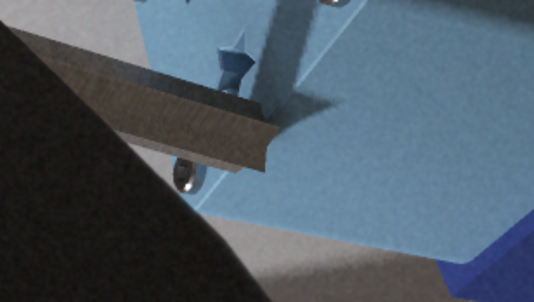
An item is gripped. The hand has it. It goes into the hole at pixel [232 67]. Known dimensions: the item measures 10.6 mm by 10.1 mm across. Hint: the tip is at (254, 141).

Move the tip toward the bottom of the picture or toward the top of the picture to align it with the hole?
Up
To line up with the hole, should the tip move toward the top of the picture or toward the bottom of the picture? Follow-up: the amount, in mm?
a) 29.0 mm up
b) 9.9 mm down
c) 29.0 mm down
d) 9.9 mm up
d
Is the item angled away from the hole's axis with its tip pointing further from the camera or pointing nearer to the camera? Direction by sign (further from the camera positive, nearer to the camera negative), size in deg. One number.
4.1
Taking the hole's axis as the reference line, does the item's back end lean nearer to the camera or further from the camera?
Nearer
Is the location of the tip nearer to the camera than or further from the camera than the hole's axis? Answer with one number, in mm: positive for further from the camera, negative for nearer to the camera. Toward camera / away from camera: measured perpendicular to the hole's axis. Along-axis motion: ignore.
-11.5
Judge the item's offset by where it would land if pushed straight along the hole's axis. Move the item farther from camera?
Yes
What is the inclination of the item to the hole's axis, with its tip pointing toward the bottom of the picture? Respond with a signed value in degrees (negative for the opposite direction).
4.3
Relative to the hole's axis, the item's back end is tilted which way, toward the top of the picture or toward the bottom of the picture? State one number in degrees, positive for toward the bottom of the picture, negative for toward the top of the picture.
-4.3
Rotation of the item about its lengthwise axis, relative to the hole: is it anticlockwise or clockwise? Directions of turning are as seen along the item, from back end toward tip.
Anticlockwise
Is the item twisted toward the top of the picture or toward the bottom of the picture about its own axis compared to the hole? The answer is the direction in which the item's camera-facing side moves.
Up
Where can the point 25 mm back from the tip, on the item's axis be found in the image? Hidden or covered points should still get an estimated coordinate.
(96, 95)
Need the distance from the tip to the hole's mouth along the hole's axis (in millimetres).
0.7 mm
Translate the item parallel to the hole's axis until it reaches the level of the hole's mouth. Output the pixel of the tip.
(258, 142)
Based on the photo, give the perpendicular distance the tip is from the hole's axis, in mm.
15.2 mm
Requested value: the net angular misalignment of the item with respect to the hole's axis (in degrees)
5.9°
